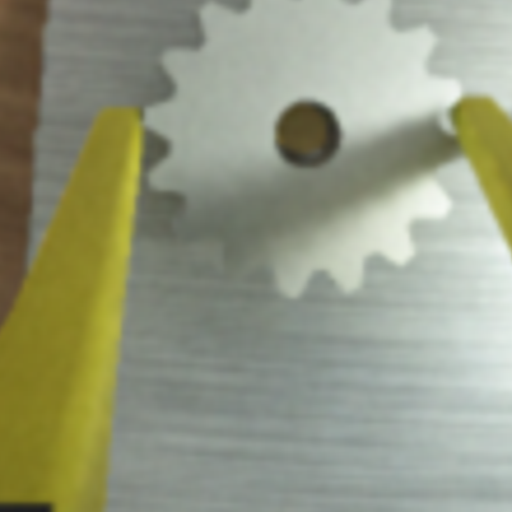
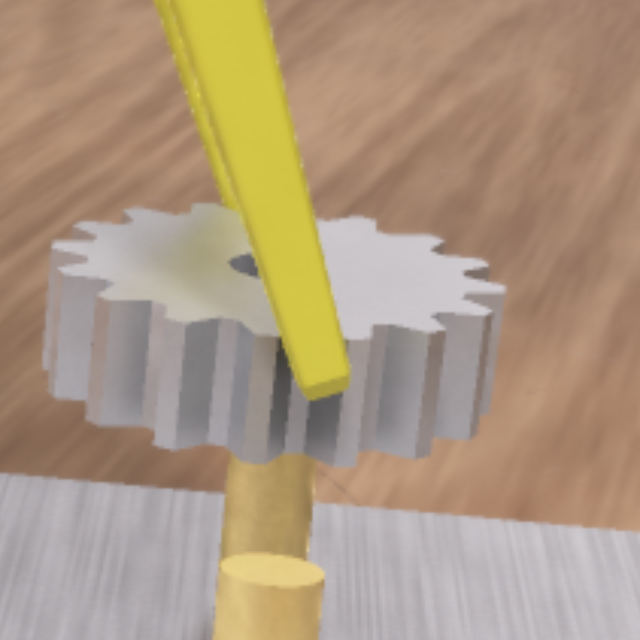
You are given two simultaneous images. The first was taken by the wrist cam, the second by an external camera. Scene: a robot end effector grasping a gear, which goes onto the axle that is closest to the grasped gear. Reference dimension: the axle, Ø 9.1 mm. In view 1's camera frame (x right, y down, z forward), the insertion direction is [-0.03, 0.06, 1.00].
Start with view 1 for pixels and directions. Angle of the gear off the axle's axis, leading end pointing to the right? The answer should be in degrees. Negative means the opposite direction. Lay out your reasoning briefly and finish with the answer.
Leading end at (294, 132)
10 mm back along its center line: (304, 133)
If it were straight, that would be at (298, 133)
The difference has a component of 5.6 px to the right
At about 7.05 px/mm, that's 5.6 / 7.05 = 0.8 mm
Its tail end leans asin(0.8 / 10) = 5° that way, so its leading end points to the left
Answer: -5

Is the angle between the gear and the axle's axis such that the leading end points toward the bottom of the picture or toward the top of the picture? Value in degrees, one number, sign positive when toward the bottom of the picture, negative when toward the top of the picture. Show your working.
Leading end at (294, 132)
10 mm back along its center line: (304, 133)
If it were straight, that would be at (298, 133)
The difference has a component of 0.0 px toward the bottom of the picture
At about 7.06 px/mm, that's 0.0 / 7.06 = 0.0 mm
Its tail end leans asin(0.0 / 10) = 0° that way
Answer: 0

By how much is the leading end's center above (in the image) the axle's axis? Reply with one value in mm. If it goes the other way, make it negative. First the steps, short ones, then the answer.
Leading end at (294, 132), axle at (305, 122)
Gap along the axis ≈ 2.0 mm
Pushed straight on, it lands at (294, 132)
Its miss has a component of 10.1 px toward the bottom of the picture
Scale that way ≈ 6.62 px/mm
Offset = 10.1 / 6.62 = 1.5 mm
Answer: -1.5

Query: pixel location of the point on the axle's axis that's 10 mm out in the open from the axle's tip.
(309, 123)

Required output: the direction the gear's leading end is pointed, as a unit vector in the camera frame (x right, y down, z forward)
[-0.11, 0.06, 0.99]

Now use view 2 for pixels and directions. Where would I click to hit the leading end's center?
(263, 387)

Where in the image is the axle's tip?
(277, 411)

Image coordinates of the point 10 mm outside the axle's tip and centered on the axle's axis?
(287, 316)

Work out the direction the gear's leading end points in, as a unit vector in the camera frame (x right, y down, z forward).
[-0.05, 0.93, 0.36]

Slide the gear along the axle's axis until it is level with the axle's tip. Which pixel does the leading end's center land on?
(262, 406)

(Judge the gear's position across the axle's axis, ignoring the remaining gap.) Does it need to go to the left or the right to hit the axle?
right

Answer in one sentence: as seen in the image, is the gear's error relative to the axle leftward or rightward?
Its error is leftward.
